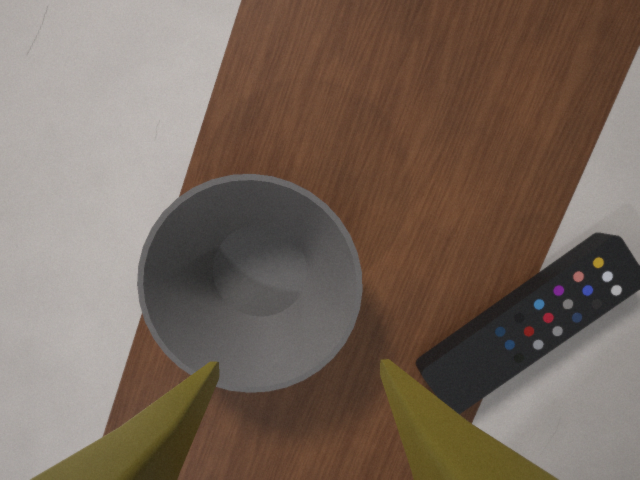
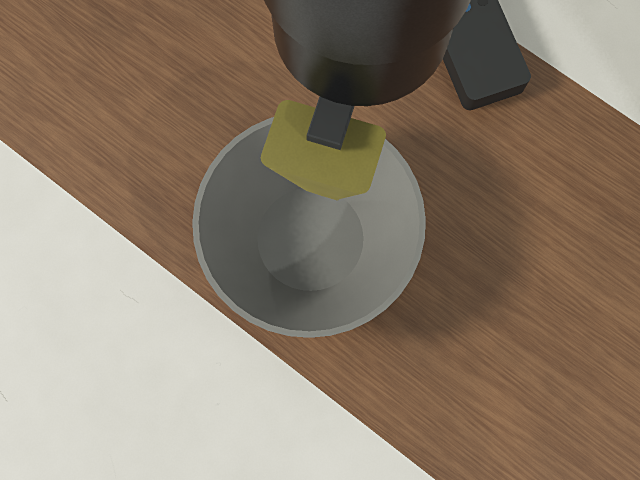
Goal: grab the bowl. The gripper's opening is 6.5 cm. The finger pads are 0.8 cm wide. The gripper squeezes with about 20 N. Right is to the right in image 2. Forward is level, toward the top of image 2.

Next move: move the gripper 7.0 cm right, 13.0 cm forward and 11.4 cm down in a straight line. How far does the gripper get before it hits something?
About 17.7 cm
